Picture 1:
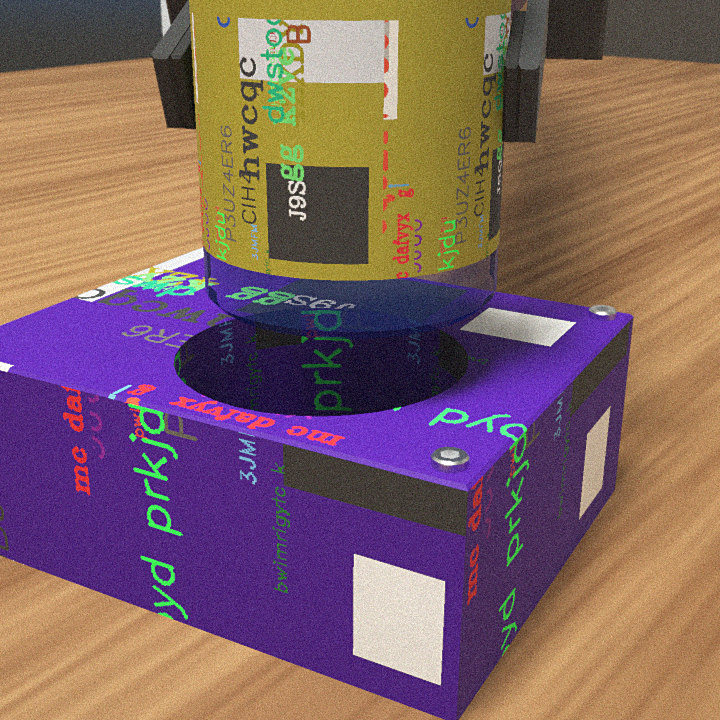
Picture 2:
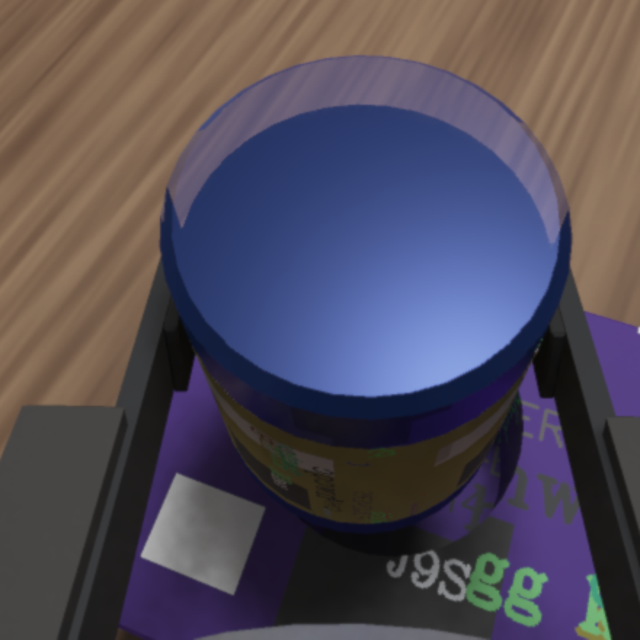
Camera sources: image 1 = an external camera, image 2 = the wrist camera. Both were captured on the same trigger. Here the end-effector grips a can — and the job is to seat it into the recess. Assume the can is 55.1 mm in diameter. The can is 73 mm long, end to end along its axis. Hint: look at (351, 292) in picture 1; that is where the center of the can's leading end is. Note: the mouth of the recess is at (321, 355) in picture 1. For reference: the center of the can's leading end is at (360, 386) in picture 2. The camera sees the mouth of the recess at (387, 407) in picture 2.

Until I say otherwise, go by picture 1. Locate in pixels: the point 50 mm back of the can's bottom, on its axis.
(350, 18)

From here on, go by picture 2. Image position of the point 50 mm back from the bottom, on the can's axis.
(362, 278)

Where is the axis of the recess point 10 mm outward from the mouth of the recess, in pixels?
(388, 392)

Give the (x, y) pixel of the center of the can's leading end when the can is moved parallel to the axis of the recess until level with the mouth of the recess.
(360, 406)

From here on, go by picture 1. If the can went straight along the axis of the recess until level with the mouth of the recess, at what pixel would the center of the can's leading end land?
(350, 357)

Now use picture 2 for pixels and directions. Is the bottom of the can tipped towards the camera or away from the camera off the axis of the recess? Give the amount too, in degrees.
0 degrees

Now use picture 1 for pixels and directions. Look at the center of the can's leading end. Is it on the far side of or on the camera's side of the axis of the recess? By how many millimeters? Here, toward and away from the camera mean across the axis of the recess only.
camera's side, 1.2 mm

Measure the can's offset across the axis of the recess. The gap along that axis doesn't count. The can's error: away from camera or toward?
Toward the camera.
